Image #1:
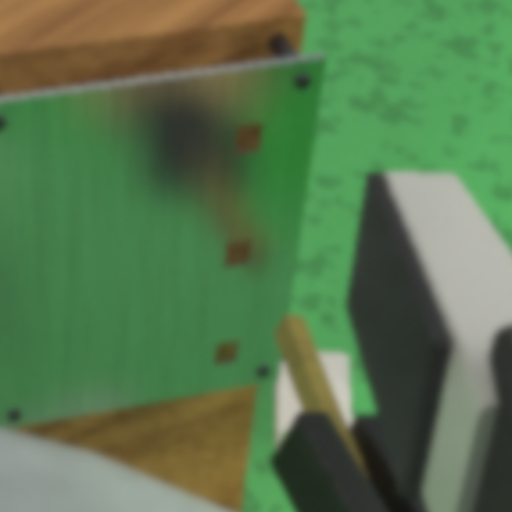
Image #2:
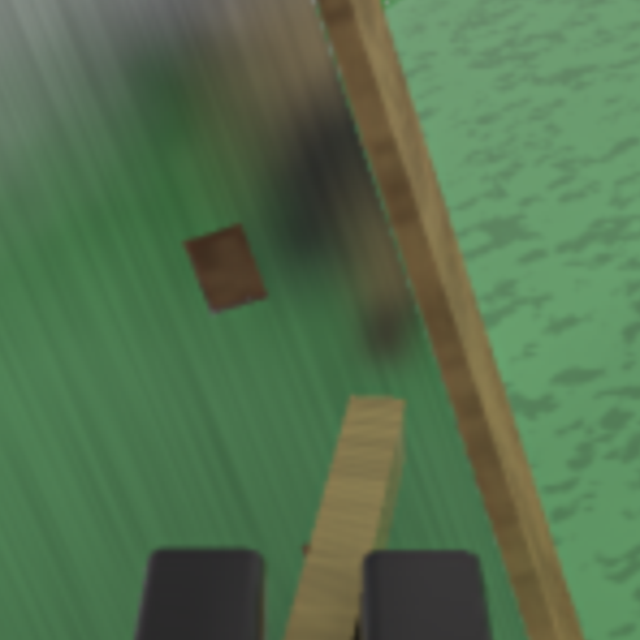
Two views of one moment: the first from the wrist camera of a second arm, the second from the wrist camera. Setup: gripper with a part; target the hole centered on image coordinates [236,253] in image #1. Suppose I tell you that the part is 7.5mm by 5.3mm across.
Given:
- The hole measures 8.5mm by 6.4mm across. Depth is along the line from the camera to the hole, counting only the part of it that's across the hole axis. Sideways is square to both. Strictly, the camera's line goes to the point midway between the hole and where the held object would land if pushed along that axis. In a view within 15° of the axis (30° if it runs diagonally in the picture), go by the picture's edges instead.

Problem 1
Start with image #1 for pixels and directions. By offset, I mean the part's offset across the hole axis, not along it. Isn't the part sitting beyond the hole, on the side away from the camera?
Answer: Yes
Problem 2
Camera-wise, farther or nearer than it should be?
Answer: Farther
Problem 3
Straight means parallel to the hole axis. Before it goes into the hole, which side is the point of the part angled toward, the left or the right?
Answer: It's angled toward the right.
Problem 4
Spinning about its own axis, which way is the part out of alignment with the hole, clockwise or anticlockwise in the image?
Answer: It's out clockwise.
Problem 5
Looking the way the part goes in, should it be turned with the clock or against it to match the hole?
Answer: Against it
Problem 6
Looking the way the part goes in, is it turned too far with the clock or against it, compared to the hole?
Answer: With it
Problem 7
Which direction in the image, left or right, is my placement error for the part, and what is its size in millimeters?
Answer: Right, 4.0 mm
